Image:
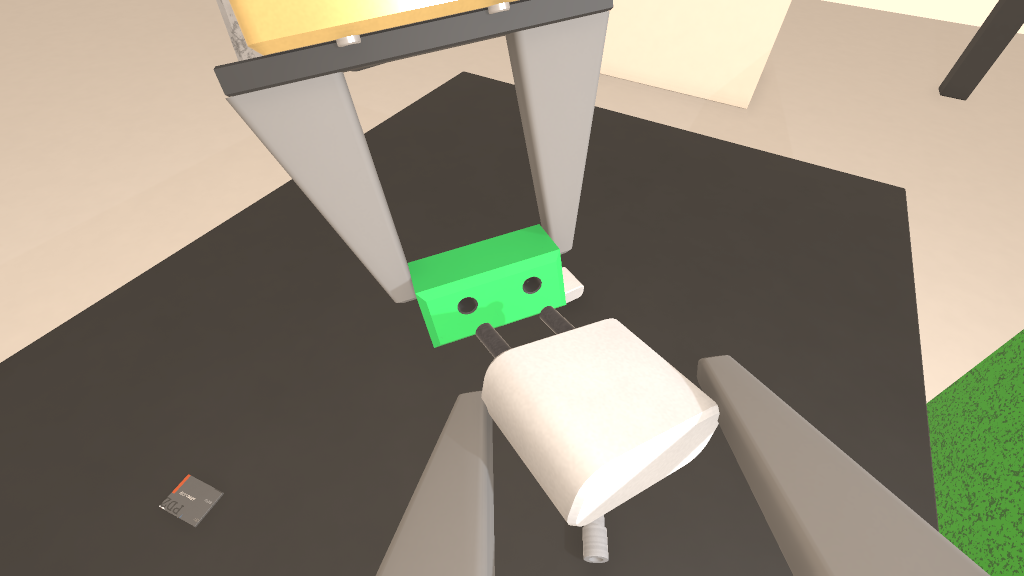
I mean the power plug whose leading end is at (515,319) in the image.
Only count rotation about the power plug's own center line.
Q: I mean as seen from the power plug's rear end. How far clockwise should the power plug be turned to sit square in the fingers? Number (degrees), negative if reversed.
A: -20
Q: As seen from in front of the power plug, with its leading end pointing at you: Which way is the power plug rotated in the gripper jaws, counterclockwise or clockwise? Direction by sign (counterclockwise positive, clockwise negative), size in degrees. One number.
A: 20
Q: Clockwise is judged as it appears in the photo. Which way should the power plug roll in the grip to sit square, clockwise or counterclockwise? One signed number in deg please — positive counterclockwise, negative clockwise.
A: 20
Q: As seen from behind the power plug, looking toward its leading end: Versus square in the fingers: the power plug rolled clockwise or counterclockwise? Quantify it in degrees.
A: 20 degrees clockwise
